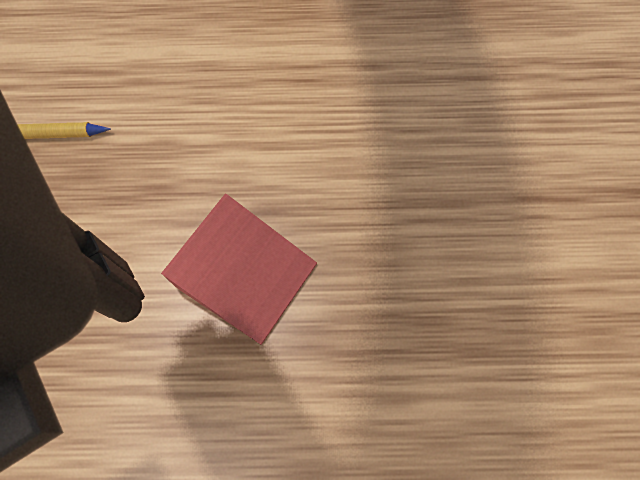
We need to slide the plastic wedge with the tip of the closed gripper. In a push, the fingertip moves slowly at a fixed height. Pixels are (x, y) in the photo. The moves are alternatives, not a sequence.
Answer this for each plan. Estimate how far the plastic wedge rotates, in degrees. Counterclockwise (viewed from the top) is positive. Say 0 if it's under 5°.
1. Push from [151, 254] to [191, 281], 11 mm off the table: 28
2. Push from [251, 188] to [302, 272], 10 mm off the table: -22
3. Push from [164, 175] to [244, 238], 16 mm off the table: -37
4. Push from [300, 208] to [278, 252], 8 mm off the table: -20
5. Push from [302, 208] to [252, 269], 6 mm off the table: -28
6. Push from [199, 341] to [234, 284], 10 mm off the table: 8
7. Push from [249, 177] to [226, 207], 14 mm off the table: 11
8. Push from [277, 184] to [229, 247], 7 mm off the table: 8
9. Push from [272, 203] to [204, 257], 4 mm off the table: 29
